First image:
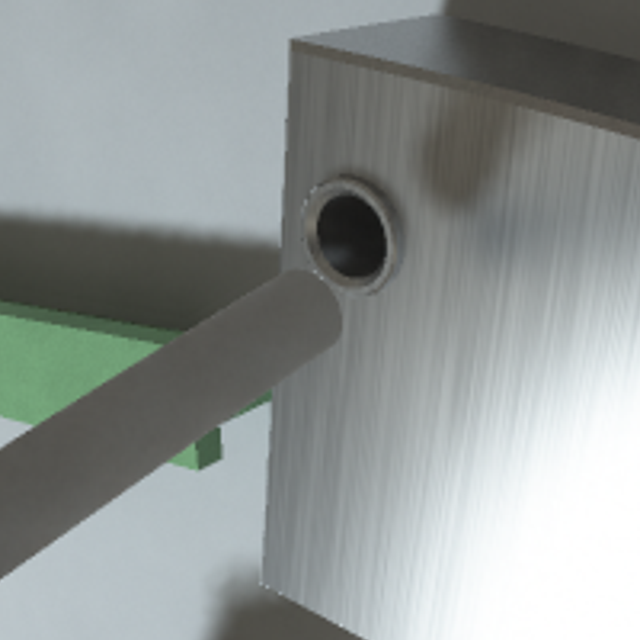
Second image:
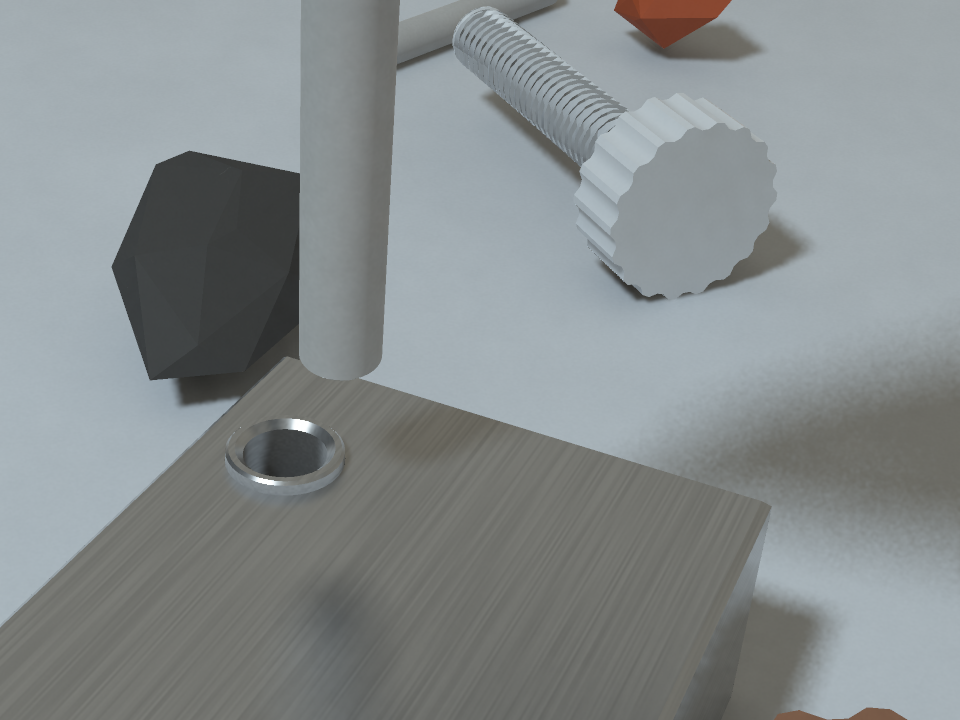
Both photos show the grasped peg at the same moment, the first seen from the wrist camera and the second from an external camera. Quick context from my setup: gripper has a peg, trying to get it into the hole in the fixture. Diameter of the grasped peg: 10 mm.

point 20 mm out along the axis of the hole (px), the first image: (239, 277)
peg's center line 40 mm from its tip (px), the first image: (61, 472)
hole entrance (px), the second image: (285, 447)
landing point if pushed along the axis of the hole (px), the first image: (399, 271)
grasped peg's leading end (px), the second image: (340, 357)
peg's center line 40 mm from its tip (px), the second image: (348, 64)

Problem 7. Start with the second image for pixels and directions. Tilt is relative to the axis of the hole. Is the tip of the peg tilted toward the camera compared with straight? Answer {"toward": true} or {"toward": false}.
{"toward": false}

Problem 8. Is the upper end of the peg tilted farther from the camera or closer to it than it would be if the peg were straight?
closer
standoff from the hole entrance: 17.6 mm

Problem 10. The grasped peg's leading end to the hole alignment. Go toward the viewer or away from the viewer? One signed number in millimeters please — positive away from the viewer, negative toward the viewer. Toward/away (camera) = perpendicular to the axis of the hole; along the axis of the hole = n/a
5.7
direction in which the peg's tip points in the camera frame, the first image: [0.66, -0.50, 0.56]
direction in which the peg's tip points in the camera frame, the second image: [-0.08, 0.76, 0.64]
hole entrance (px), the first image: (345, 238)
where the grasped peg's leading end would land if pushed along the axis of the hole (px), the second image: (337, 474)
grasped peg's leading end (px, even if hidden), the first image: (309, 308)
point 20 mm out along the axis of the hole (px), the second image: (285, 314)

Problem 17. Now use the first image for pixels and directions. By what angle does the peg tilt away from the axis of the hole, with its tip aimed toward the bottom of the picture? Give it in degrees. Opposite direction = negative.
-7
